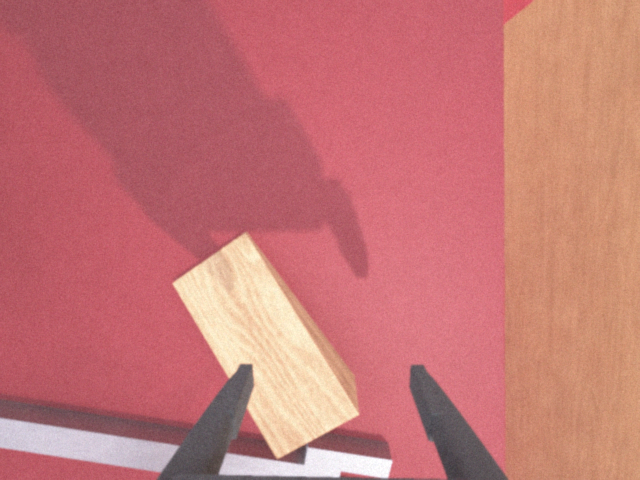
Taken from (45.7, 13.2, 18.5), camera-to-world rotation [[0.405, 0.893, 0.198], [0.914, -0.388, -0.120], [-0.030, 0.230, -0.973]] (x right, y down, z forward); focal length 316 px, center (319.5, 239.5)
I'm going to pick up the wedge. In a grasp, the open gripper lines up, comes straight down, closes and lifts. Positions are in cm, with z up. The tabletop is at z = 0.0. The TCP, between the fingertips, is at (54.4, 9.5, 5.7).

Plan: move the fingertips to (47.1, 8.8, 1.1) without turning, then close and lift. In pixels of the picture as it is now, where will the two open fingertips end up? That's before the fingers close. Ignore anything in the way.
(203, 221) and (331, 220)

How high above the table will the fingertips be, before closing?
1.1 cm

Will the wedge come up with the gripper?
No.

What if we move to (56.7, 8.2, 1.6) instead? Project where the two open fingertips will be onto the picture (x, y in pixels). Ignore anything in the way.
(268, 368) and (386, 369)

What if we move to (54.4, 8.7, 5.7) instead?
(238, 381) and (392, 382)

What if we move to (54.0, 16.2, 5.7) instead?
(384, 315) and (552, 315)

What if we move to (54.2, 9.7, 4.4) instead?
(261, 353) and (405, 354)
